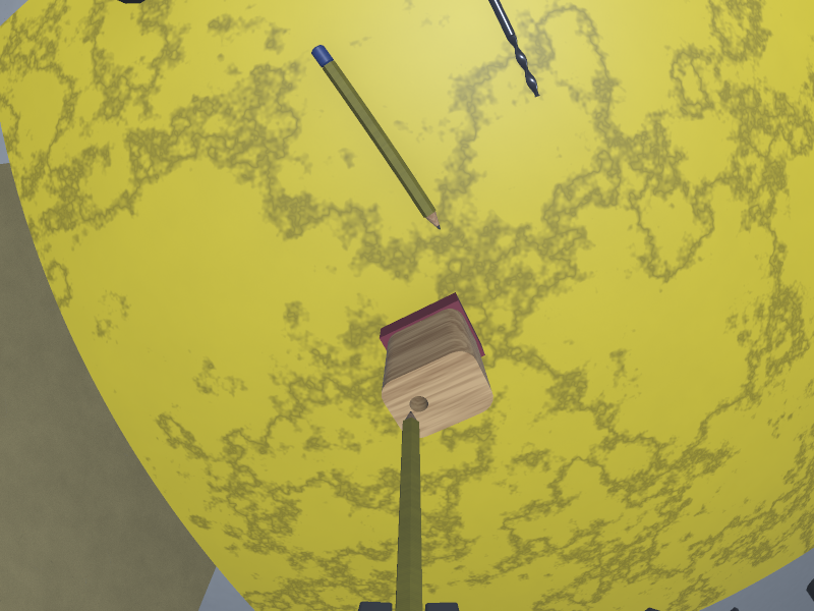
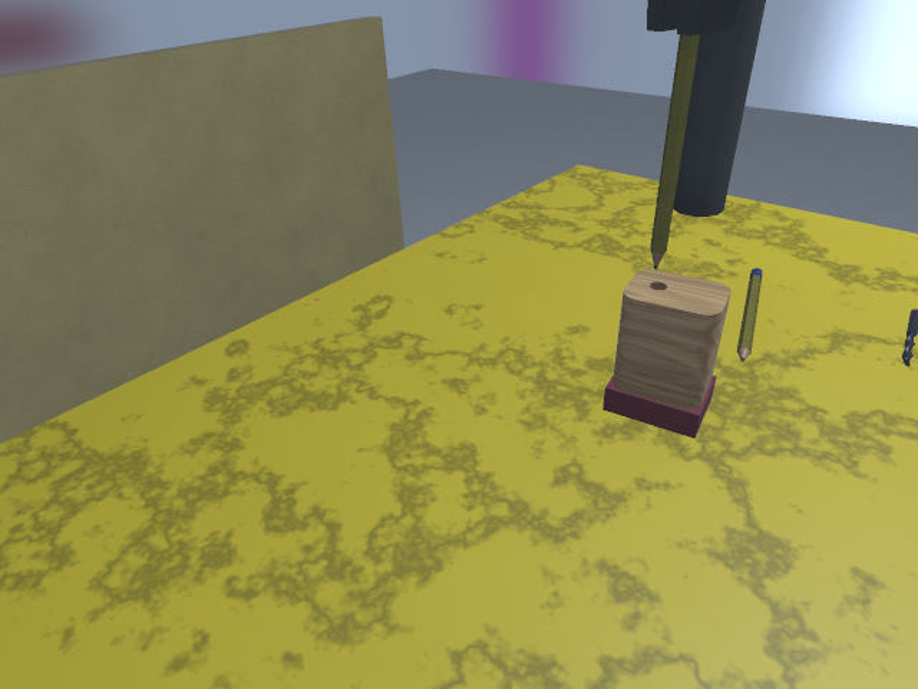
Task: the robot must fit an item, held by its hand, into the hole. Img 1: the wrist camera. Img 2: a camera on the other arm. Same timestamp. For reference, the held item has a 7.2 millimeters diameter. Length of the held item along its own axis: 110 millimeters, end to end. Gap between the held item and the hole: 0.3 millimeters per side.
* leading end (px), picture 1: (410, 412)
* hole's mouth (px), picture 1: (418, 404)
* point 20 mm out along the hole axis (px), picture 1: (419, 431)
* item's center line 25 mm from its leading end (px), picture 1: (410, 449)
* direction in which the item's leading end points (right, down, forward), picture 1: [0.01, -0.33, 0.94]
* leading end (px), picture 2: (655, 269)
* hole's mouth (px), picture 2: (658, 286)
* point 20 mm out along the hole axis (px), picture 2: (664, 244)
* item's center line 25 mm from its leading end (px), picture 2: (663, 216)
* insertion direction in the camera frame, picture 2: [0.04, 0.83, 0.55]
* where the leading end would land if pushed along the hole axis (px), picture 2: (653, 283)
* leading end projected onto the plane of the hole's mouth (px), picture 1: (410, 403)
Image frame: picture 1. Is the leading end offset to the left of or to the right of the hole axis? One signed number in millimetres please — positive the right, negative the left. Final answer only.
-3.3
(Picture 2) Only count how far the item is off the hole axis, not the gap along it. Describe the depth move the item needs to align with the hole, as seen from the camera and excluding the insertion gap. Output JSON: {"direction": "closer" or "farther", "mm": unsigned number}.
{"direction": "closer", "mm": 2.5}
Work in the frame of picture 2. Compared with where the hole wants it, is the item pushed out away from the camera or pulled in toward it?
Pushed out
